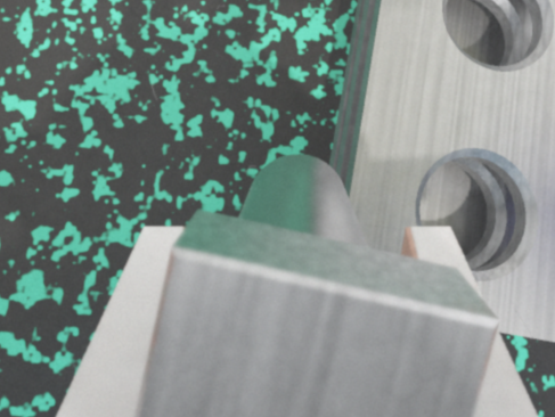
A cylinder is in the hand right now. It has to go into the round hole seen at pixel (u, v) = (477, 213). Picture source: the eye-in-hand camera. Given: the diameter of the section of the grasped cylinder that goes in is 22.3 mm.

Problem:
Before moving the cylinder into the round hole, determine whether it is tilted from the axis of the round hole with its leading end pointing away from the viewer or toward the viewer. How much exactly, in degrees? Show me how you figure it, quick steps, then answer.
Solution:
Leading end at (297, 202)
50 mm back along its center line: (297, 309)
If it were straight, that would be at (351, 205)
The difference has a component of 46.2 px toward the viewer
At about 7.77 px/mm, that's 46.2 / 7.77 = 5.9 mm
Its rear end leans asin(5.9 / 50) = 7° that way, so its leading end points away from the viewer
=> 7° away
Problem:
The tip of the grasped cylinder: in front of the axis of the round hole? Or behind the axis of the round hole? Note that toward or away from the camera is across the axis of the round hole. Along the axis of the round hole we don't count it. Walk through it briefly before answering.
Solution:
Leading end at (297, 202), round hole at (477, 213)
Gap along the axis ≈ 3.3 mm
Pushed straight in, it lands at (295, 202)
Its miss has a component of 182.3 px toward the viewer
Scale that way ≈ 4.06 px/mm
Offset = 182.3 / 4.06 = 44.9 mm
=> in front
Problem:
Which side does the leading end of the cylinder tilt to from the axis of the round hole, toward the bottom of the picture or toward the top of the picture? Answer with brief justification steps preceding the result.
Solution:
Leading end at (297, 202)
50 mm back along its center line: (297, 309)
If it were straight, that would be at (351, 205)
The difference has a component of 107.4 px toward the bottom of the picture
At about 8.23 px/mm, that's 107.4 / 8.23 = 13.0 mm
Its rear end leans asin(13.0 / 50) = 15° that way, so its leading end points toward the top of the picture
=> up
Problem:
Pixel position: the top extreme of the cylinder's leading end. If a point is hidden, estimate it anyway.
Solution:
(300, 154)
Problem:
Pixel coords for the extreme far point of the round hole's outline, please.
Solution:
(530, 215)
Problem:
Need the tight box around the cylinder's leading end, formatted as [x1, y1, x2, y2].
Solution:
[248, 154, 346, 250]
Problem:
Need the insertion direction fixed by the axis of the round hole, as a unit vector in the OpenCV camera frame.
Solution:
[-0.14, 0.19, 0.97]
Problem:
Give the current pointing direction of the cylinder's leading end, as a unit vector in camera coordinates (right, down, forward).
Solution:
[0.00, -0.06, 1.00]
